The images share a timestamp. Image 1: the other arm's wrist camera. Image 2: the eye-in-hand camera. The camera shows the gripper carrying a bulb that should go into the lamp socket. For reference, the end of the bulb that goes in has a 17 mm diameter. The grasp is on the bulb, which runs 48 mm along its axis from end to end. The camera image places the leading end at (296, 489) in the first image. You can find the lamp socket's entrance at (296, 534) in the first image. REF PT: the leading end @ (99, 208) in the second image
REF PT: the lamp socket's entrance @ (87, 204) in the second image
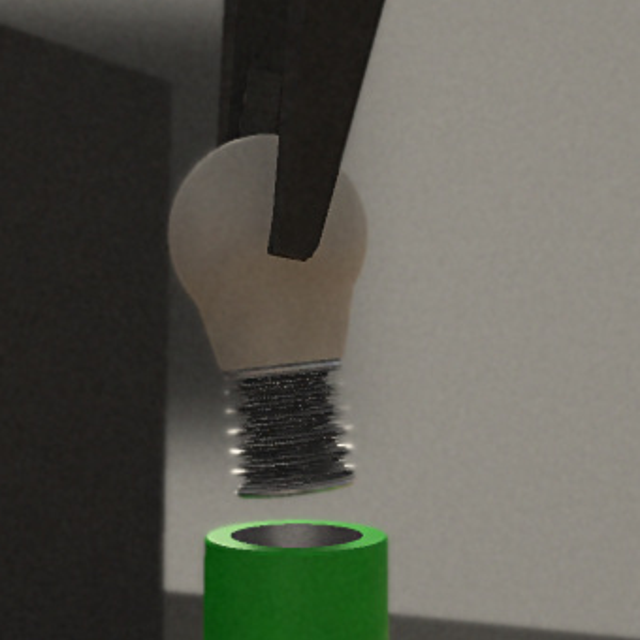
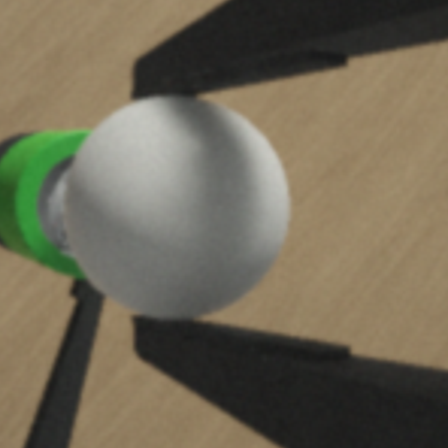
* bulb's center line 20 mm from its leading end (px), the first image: (280, 342)
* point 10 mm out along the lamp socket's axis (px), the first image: (297, 460)
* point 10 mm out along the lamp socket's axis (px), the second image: (109, 209)
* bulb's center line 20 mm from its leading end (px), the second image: (137, 208)
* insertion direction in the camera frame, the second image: [-0.33, -0.06, 0.94]
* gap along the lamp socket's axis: 6.1 mm
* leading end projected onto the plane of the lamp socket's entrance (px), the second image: (86, 206)
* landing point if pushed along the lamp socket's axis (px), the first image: (296, 535)
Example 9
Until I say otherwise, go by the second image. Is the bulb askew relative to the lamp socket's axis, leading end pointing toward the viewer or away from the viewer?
away
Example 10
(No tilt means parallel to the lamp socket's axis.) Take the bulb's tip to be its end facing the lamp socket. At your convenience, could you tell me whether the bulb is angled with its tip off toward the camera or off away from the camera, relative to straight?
Away
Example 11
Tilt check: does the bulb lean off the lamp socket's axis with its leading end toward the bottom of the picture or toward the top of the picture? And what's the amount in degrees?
down, 3 degrees
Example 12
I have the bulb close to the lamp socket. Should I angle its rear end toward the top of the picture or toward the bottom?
Bottom
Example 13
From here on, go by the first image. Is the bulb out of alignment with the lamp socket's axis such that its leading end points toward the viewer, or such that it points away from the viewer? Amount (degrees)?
toward, 3 degrees
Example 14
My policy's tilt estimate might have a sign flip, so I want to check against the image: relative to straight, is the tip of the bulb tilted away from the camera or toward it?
The tip is tilted toward the camera.
